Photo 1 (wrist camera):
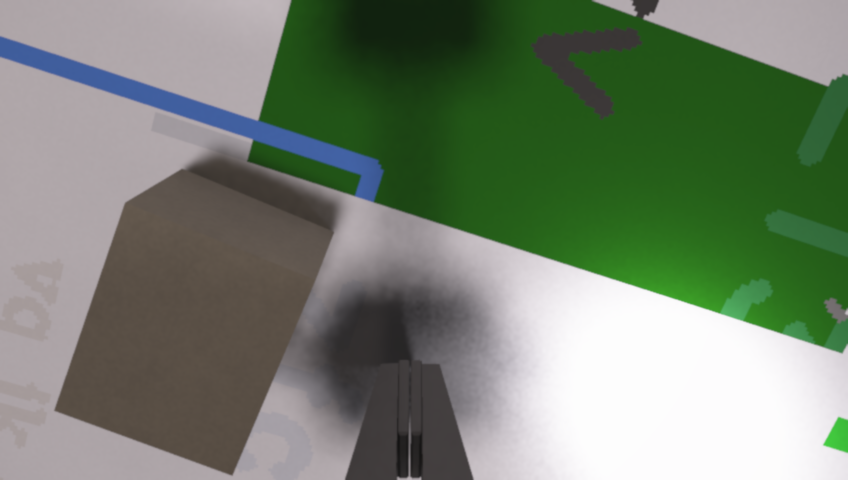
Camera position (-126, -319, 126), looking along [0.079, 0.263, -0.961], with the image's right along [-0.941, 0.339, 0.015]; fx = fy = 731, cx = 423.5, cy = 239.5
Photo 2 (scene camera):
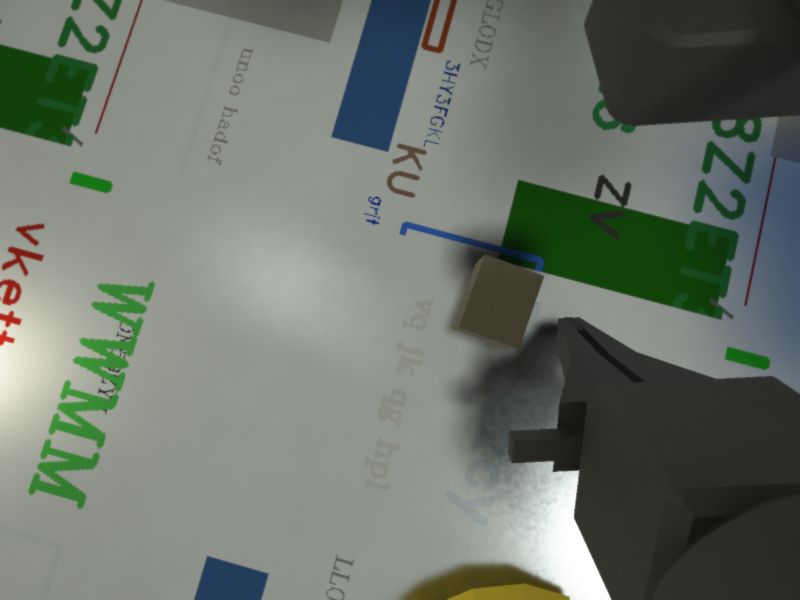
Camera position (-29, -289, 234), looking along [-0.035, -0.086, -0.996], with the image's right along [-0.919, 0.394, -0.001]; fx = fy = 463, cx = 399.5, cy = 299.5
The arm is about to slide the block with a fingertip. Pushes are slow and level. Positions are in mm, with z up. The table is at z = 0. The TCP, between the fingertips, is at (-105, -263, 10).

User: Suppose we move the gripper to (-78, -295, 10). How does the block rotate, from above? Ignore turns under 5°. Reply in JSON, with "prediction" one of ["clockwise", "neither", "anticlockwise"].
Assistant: {"prediction": "anticlockwise"}

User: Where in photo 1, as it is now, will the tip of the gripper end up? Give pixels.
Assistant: (192, 271)

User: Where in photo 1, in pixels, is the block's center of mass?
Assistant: (205, 313)

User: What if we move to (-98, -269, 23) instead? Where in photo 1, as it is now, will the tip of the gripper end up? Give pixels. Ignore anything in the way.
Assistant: (356, 404)
